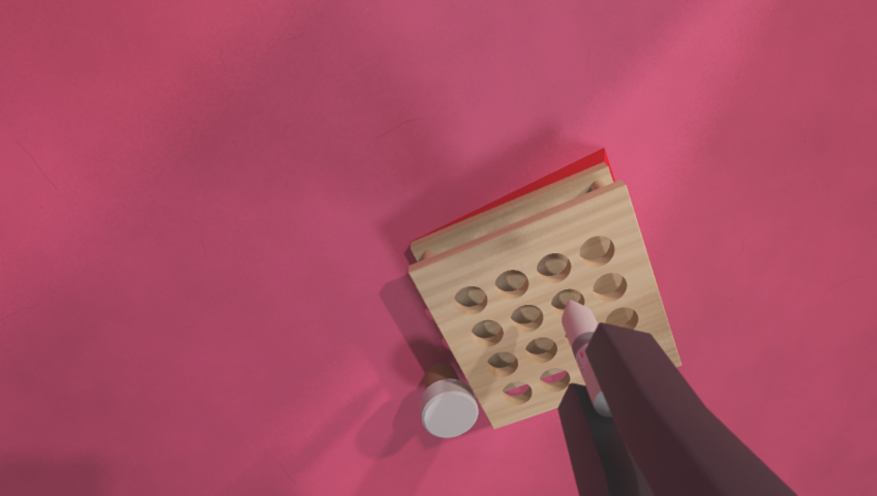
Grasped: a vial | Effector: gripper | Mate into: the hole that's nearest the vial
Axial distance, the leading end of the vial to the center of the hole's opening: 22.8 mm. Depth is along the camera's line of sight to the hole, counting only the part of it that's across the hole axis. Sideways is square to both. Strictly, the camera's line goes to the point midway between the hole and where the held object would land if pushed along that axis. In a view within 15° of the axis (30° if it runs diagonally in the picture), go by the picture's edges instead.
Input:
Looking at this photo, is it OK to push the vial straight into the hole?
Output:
Yes. It's lined up and straight, so slide it straight in.
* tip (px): [570, 303]
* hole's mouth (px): [553, 268]
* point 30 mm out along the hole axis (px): [574, 316]
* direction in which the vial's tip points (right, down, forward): [-0.02, -0.44, 0.90]
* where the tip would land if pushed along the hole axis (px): [555, 268]
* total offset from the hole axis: 0.5 mm
